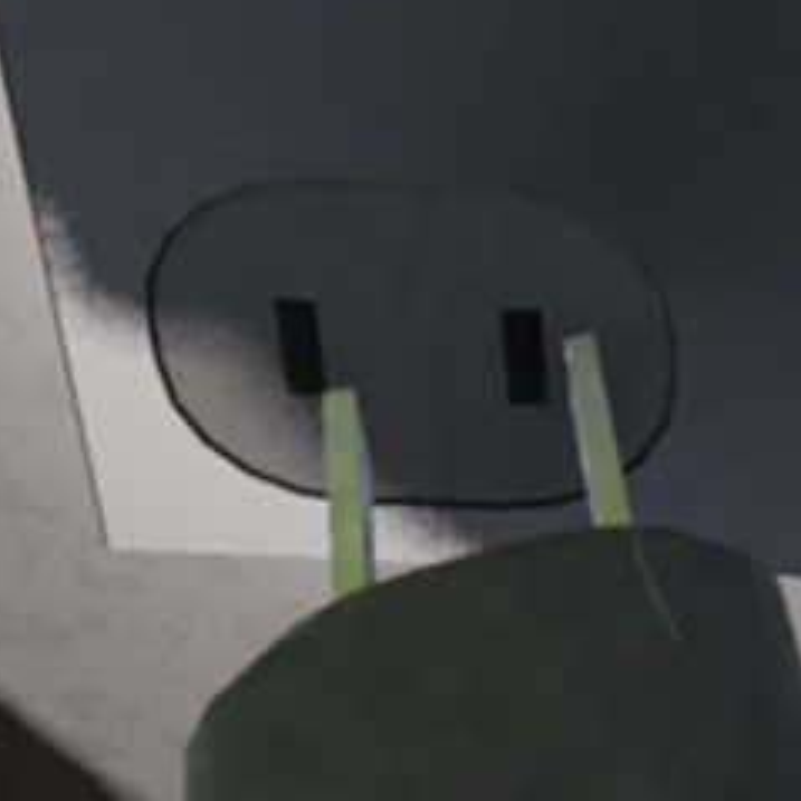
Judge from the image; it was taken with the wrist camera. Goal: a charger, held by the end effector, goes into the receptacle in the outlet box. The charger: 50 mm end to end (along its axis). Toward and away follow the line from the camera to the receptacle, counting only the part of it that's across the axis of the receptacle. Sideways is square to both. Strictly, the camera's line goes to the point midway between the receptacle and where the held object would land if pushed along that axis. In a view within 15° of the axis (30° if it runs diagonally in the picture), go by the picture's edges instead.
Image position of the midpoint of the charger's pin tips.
(466, 393)
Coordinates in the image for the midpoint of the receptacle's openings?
(412, 353)
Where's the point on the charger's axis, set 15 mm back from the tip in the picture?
(498, 652)
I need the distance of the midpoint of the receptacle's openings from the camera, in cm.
10.2 cm
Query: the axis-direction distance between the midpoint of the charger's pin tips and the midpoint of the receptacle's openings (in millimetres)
3 mm
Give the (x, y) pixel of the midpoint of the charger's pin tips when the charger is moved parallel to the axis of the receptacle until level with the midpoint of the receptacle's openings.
(478, 357)
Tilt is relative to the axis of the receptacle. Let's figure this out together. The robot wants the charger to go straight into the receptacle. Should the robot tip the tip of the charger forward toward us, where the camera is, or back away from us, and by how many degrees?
Back away from us, 3 degrees.
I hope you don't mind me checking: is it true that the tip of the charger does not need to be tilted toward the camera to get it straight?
Yes
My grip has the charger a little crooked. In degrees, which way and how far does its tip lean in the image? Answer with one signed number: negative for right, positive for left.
21°
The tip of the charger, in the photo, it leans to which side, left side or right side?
left
